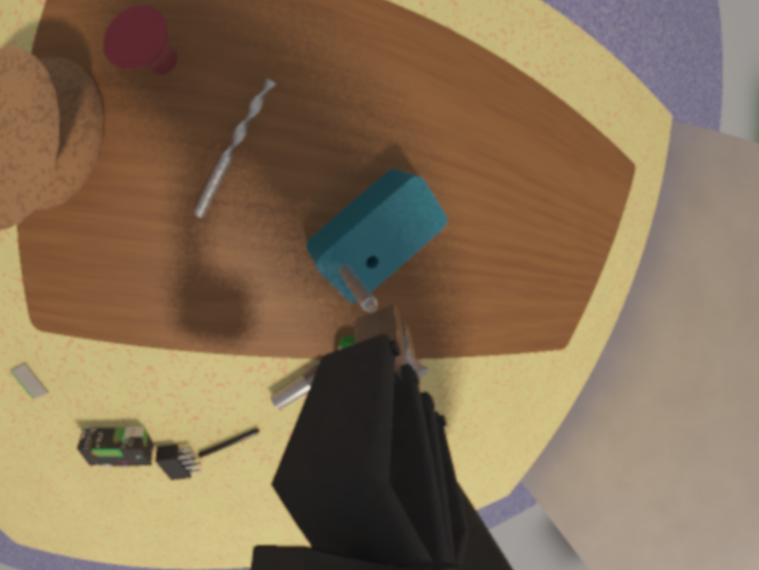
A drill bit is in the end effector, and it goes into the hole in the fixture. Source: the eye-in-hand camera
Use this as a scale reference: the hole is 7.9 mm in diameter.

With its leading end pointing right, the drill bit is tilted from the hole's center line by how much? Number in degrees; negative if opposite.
0

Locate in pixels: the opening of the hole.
(372, 262)

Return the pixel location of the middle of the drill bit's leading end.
(344, 269)

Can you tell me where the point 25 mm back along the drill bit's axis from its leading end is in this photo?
(360, 291)

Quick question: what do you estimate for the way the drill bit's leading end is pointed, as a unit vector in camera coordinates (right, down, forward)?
[-0.31, -0.41, 0.86]

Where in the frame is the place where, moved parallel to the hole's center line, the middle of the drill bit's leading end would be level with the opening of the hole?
(340, 263)
